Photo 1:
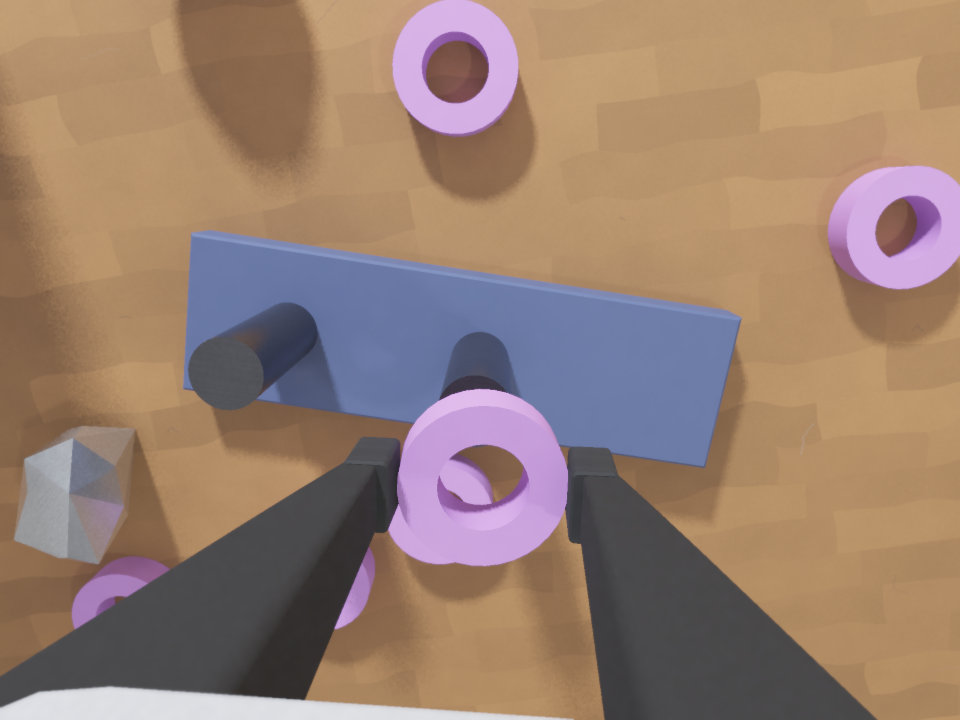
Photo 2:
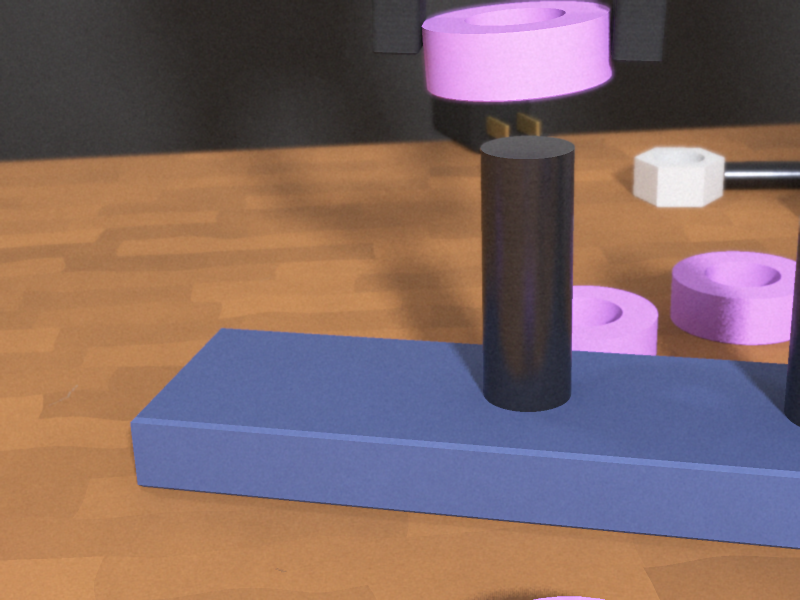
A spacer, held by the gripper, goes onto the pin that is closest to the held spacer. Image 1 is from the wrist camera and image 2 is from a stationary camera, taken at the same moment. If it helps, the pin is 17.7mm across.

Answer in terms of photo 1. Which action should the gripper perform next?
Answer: Tilt the spacer's tail end 3.4° to the left, pivoting on its leading end. Move the spacer 2.2 mm to the left and 8.9 mm nearer to the camera. Then push it straight on.
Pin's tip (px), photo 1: (474, 411)
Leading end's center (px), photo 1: (481, 465)
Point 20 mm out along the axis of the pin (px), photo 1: (472, 441)
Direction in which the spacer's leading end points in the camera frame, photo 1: [-0.04, -0.24, 0.97]
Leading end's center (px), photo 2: (518, 81)
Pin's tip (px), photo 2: (527, 146)
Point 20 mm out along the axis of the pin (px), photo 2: (527, 39)
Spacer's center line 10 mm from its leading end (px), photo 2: (515, 28)
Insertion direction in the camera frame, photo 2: [0.03, 0.93, 0.36]
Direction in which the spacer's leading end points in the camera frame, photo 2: [0.09, 0.93, 0.35]
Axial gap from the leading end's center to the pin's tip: 10.6 mm
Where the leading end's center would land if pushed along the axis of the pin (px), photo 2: (518, 135)
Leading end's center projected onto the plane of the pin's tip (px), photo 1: (481, 448)
